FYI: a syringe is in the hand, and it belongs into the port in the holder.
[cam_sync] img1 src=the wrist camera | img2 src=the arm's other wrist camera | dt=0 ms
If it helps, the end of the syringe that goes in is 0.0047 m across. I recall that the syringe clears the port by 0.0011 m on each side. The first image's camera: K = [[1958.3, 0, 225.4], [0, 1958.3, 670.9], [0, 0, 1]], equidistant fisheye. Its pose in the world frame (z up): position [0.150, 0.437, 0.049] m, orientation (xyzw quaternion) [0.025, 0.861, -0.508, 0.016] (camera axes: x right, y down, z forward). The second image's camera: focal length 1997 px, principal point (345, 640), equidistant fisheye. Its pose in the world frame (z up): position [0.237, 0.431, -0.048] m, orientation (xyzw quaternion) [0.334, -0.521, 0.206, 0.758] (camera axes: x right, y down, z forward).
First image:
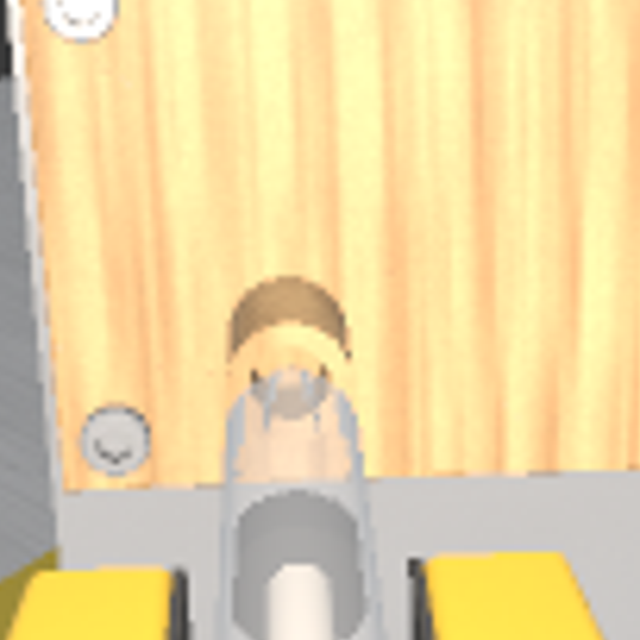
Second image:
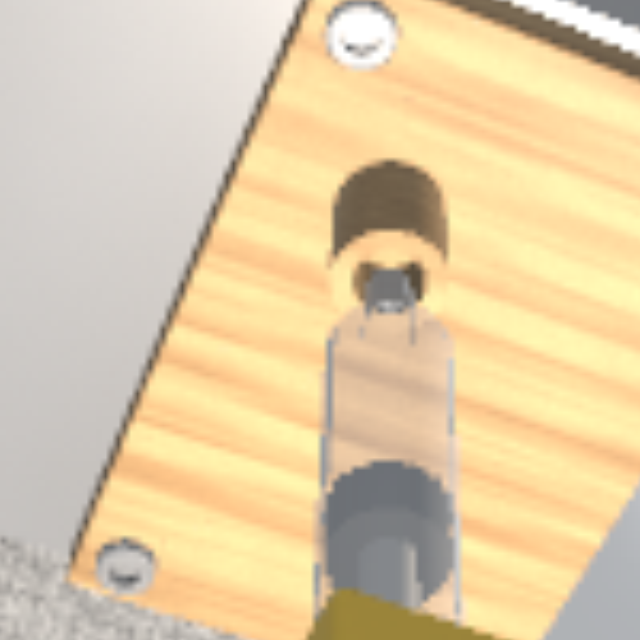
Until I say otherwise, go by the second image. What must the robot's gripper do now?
It's lined up and straight, so guide it straight in.
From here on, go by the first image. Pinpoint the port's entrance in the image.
(290, 383)
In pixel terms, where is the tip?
(290, 385)
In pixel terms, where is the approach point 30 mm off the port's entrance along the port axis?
(296, 528)
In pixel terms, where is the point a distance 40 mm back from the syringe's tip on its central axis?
(298, 593)
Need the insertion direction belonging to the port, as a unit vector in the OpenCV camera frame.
[0.02, -0.49, 0.87]
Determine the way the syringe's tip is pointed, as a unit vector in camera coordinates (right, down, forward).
[0.02, -0.49, 0.87]
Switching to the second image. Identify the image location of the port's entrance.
(389, 282)
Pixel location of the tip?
(389, 284)
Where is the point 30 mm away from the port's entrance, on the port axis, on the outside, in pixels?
(388, 478)
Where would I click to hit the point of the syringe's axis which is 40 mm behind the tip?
(388, 561)
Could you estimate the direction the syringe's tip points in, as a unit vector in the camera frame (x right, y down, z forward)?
[0.02, -0.66, 0.75]
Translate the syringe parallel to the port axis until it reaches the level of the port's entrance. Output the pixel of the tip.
(389, 282)
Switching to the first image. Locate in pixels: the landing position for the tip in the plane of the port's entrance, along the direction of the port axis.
(290, 383)
